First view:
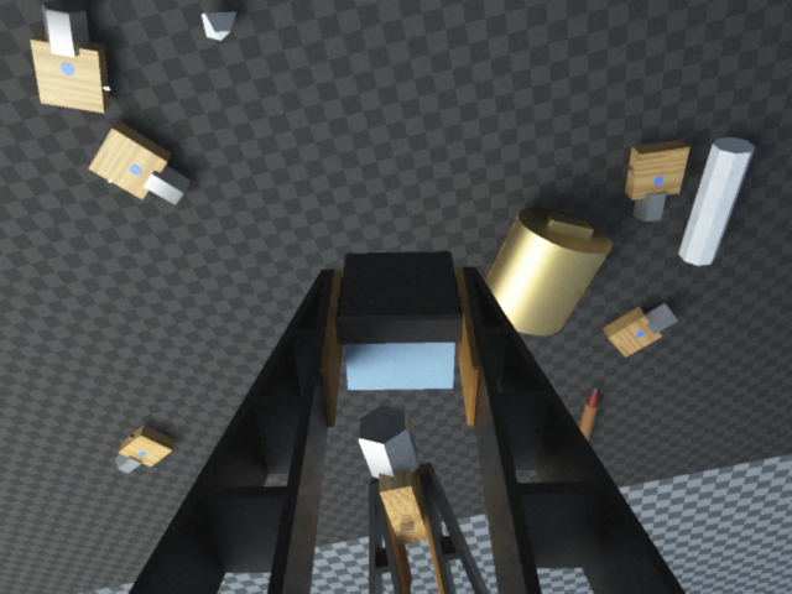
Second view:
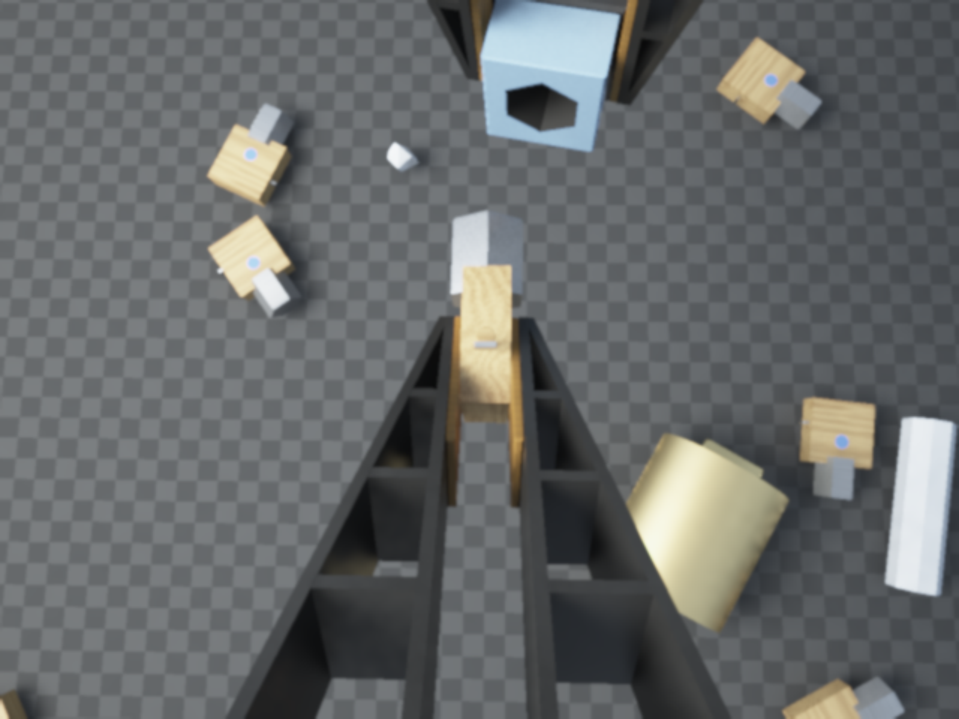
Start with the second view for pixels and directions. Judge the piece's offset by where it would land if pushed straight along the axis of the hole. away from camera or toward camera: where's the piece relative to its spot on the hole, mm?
away from camera, 3.8 mm

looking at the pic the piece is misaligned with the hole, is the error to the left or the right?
to the left

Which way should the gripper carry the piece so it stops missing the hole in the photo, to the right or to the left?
It should carry it to the right.

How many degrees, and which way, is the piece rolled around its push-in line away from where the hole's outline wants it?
3° clockwise.

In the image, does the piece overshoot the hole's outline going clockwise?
Yes.

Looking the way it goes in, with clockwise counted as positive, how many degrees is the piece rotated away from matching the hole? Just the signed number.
+3

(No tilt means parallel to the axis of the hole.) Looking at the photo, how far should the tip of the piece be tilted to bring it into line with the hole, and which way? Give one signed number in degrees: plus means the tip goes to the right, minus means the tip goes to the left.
12°
